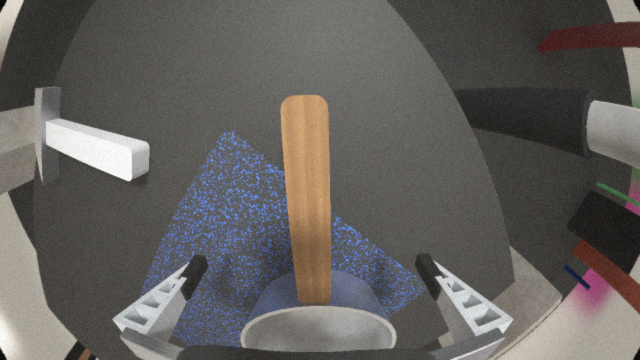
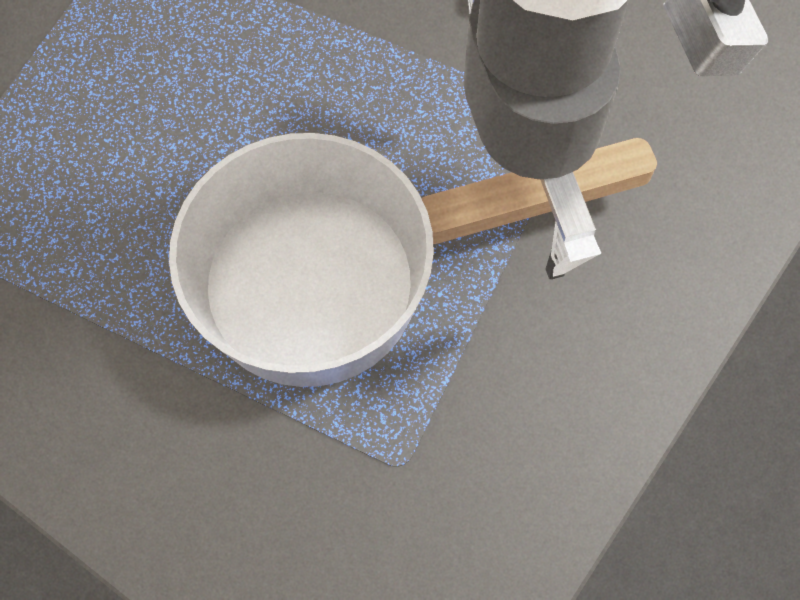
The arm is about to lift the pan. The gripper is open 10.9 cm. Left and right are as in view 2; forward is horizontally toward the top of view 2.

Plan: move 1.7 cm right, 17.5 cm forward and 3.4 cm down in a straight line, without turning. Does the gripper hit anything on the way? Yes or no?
No
